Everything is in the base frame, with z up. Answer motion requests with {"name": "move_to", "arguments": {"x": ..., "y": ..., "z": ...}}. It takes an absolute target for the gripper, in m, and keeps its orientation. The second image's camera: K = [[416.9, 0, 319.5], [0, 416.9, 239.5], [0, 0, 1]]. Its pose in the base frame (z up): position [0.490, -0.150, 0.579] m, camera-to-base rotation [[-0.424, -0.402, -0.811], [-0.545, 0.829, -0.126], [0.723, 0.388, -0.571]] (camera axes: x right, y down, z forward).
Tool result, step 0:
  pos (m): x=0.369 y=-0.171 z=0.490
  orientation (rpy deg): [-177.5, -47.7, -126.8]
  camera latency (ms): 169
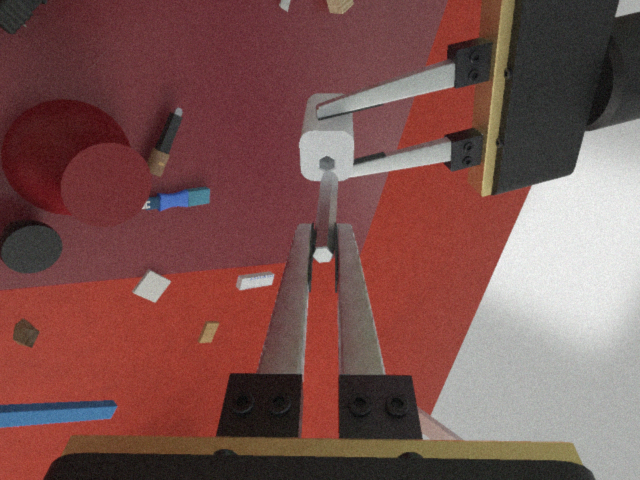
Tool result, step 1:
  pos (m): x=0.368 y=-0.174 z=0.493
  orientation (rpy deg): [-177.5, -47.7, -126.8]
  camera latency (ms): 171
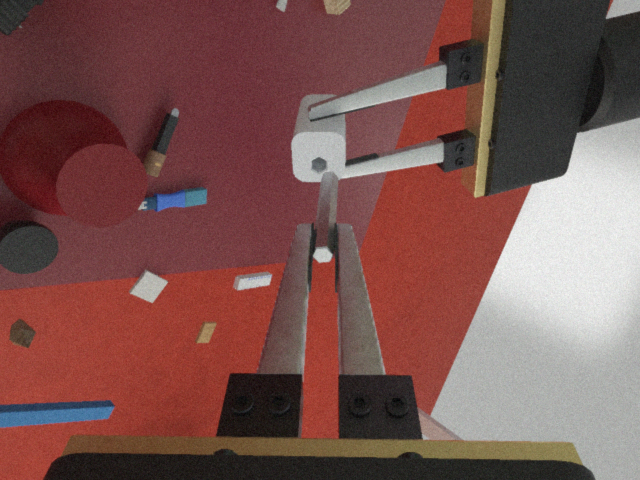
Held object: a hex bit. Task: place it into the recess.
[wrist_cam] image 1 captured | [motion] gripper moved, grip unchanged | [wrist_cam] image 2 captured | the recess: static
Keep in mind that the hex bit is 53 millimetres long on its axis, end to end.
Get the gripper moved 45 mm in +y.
{"name": "move_to", "arguments": {"x": 0.368, "y": -0.129, "z": 0.493}}
